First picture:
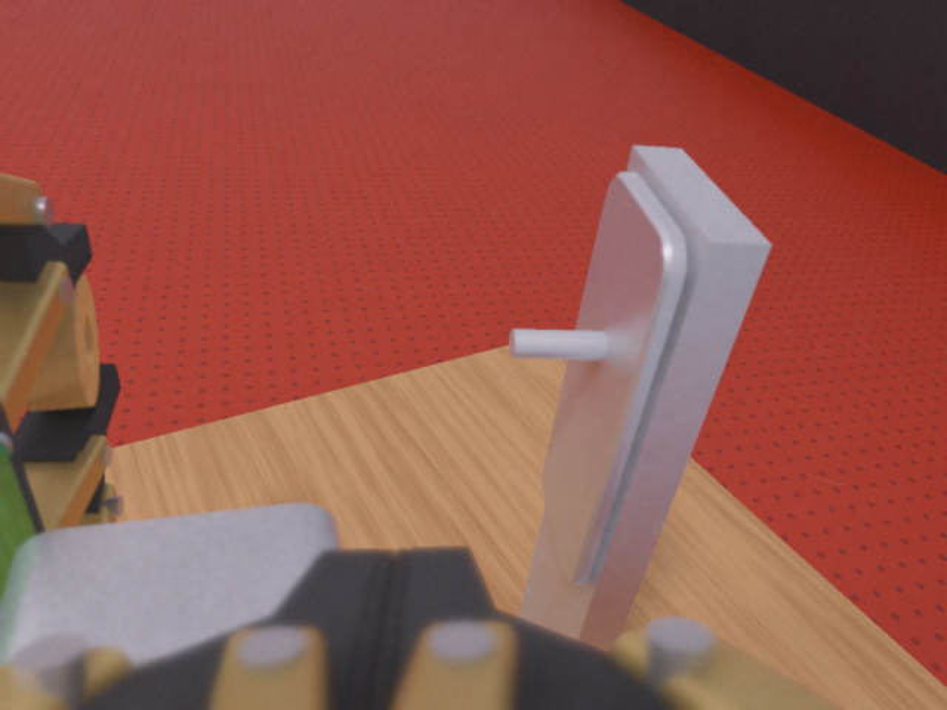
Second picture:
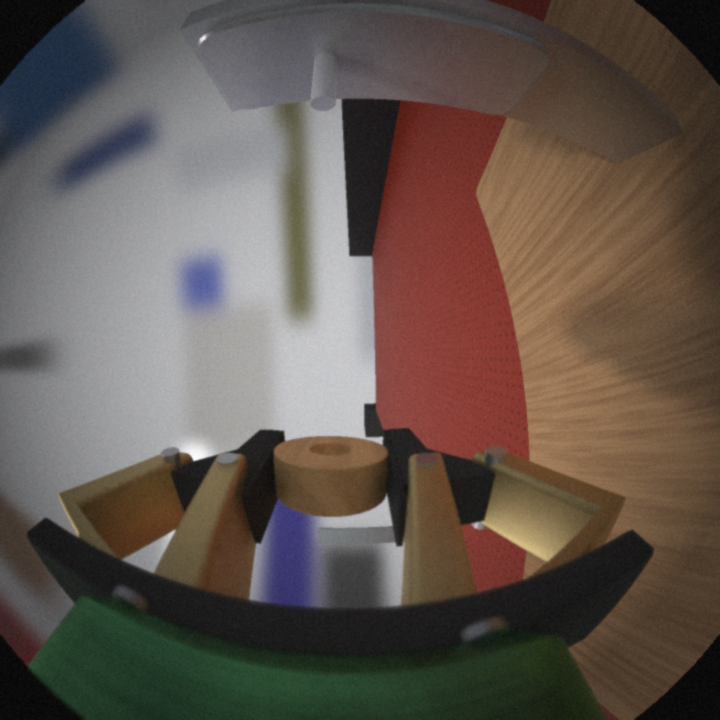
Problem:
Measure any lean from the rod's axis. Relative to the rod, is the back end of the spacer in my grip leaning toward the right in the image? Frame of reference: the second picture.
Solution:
No

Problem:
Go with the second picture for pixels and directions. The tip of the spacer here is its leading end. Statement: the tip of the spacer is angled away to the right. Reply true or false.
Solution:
true

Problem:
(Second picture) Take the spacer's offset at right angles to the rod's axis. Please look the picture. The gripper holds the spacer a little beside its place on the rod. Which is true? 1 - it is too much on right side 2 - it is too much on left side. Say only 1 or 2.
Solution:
1

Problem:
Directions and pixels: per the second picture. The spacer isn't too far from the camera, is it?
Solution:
No, it isn't.

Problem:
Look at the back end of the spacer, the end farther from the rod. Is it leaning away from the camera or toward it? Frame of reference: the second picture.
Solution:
Toward it

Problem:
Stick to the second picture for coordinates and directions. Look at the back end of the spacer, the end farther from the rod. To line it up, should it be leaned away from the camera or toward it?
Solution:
Away
